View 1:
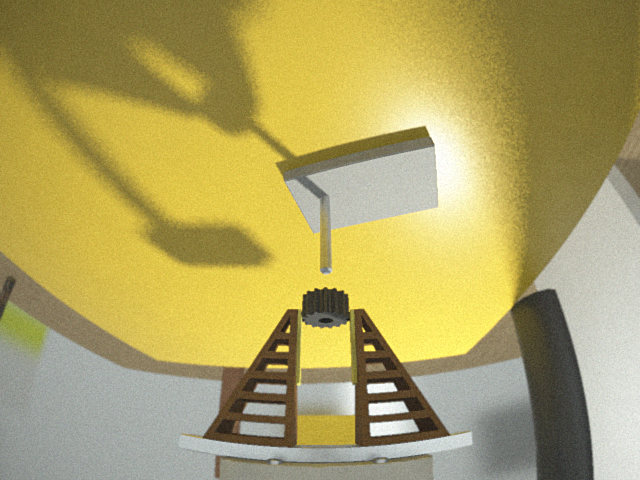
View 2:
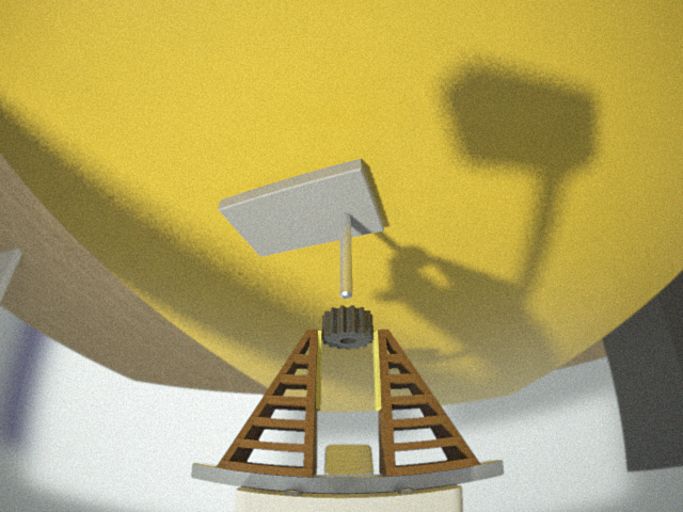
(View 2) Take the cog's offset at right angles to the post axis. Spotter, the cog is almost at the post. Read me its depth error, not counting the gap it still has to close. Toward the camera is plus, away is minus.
+3 mm
